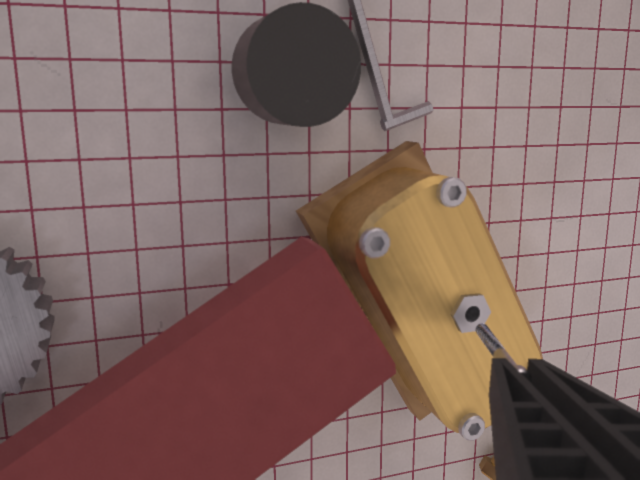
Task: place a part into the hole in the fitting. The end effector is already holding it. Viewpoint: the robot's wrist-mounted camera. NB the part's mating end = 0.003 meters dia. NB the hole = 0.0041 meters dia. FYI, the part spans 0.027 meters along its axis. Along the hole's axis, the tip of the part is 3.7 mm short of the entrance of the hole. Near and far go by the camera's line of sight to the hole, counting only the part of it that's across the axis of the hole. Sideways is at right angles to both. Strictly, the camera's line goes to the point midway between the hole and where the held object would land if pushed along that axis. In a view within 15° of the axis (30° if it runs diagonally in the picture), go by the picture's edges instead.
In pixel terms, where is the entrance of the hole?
(472, 314)
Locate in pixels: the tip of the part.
(481, 329)
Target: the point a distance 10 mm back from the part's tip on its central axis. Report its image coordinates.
(494, 346)
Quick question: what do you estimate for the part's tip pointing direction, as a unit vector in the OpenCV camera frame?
[0.00, -0.22, 0.97]
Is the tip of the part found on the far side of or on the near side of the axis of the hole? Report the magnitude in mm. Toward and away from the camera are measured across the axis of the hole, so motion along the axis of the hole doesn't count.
1 mm to the far side
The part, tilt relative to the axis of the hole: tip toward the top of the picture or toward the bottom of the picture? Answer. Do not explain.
Up
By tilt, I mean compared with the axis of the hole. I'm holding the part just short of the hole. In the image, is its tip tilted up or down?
Up
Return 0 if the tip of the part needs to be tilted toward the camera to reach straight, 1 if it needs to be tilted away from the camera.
0
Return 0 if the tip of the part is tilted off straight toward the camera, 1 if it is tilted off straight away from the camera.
1
